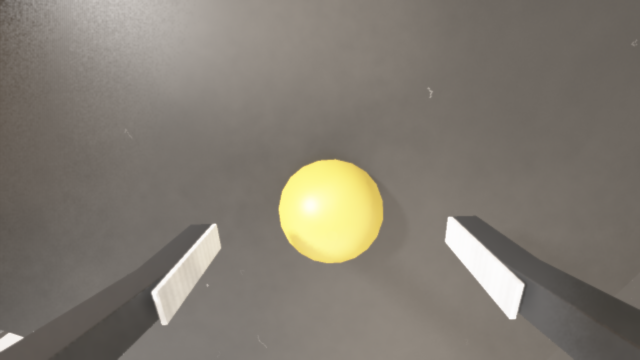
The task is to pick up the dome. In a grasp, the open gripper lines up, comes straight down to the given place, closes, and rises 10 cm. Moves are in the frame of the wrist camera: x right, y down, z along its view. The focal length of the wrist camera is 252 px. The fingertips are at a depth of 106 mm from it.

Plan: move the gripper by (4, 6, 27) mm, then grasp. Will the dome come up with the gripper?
No.

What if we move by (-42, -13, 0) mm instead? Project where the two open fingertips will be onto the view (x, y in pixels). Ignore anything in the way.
(121, 204) and (345, 196)

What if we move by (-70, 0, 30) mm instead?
(113, 223) and (287, 218)
